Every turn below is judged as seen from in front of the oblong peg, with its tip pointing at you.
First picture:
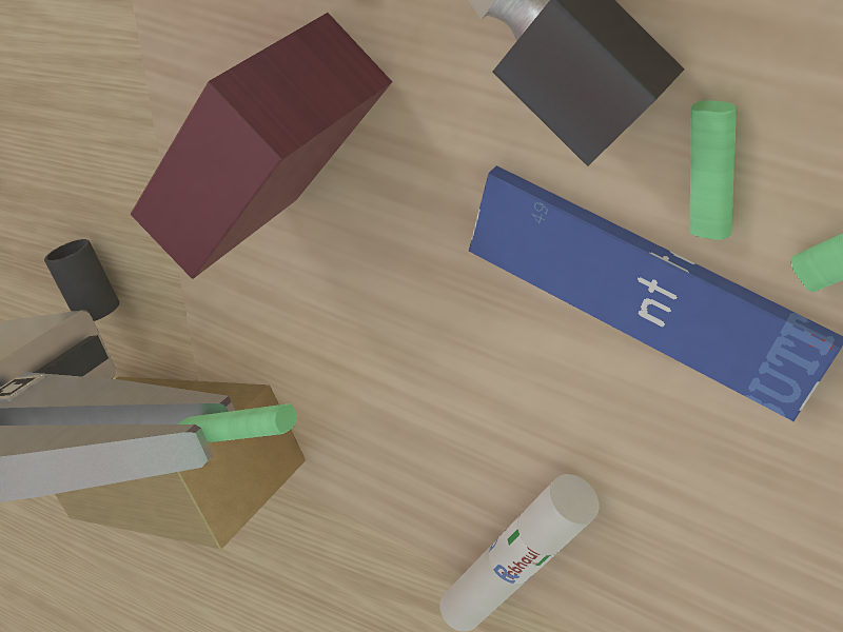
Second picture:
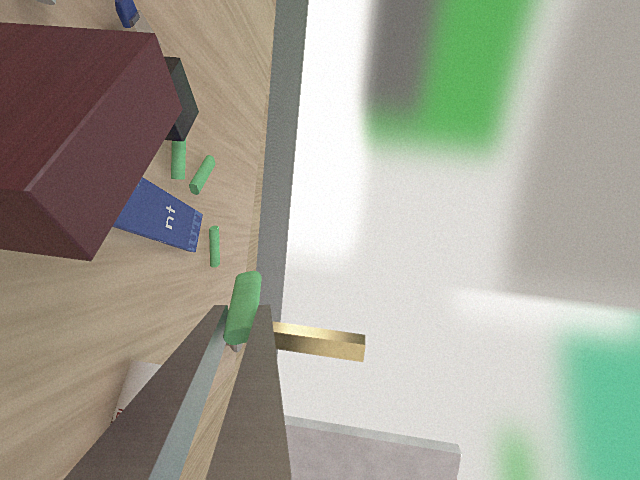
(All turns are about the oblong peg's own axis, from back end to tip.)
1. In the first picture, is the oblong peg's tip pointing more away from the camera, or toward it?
toward
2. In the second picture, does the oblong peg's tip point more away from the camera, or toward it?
away
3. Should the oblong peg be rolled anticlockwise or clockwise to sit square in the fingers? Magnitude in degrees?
anticlockwise, 11 degrees
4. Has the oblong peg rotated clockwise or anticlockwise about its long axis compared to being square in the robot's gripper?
clockwise
